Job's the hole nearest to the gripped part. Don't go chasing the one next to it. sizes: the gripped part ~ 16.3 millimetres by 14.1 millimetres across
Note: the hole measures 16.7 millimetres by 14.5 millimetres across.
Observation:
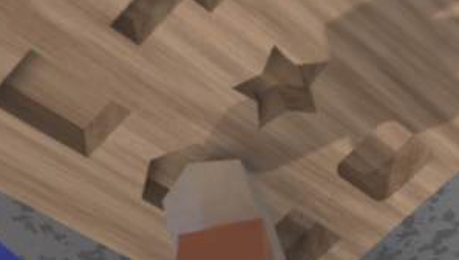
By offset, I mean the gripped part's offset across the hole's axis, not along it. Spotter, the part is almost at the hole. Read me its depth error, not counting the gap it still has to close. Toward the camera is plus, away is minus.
+3.2 mm

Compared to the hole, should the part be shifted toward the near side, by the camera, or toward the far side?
Toward the far side, 3.2 mm.

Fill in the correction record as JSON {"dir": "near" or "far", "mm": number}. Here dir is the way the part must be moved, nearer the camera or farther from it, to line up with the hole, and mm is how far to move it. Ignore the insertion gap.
{"dir": "far", "mm": 3.2}

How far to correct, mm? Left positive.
3.5 mm

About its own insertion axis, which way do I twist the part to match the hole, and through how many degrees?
Counterclockwise, through 19.5 degrees.

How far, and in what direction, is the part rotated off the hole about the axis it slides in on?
19.5 degrees clockwise

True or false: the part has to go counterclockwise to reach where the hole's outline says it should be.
True.
